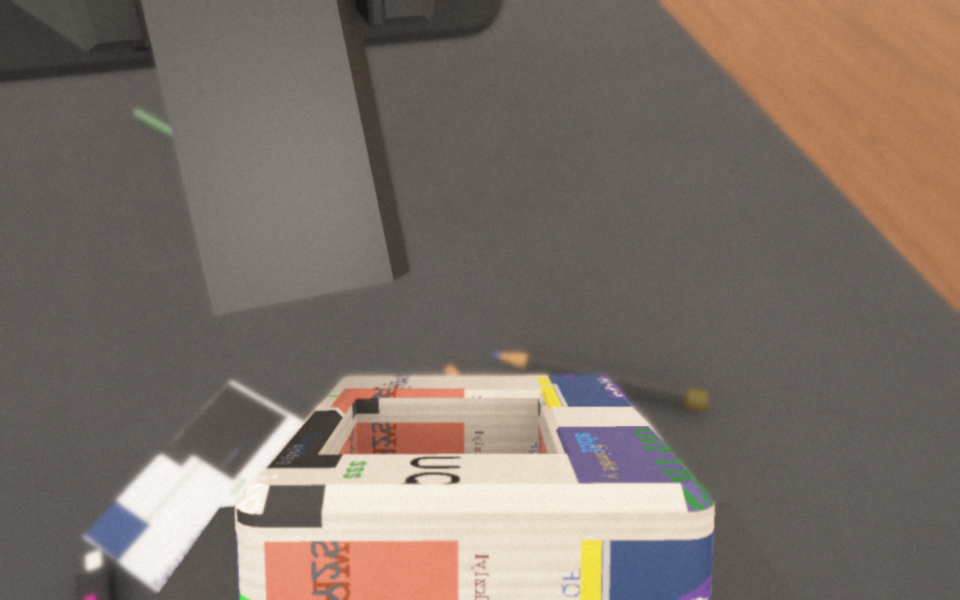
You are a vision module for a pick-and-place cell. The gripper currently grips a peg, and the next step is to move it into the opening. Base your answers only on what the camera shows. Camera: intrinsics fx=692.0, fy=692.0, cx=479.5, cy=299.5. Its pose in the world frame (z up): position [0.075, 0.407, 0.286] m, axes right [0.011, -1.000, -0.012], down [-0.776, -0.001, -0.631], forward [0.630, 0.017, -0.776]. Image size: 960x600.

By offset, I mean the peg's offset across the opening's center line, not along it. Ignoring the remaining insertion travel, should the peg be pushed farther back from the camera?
No.

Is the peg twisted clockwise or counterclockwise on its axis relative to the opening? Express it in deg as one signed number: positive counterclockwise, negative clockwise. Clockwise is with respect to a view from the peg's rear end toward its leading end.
0

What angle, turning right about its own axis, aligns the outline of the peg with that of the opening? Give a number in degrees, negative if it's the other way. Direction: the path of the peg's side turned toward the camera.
0

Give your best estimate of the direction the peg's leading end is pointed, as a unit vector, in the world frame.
[-0.70, -0.19, -0.69]

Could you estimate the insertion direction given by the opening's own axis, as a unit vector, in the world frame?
[-0.70, 0.00, -0.71]

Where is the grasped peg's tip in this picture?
(323, 291)

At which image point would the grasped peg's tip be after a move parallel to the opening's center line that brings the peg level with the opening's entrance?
(326, 391)

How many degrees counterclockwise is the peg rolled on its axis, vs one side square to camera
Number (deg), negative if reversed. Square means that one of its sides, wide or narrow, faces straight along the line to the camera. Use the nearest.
-13

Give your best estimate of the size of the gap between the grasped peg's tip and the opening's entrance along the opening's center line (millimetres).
12 mm

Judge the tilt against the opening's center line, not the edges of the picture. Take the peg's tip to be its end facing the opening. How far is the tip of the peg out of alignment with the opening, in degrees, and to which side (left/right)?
11 degrees, right

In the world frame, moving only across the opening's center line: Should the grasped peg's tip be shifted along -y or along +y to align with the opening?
-y

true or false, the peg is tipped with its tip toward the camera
true

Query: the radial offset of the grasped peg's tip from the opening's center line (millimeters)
19 mm
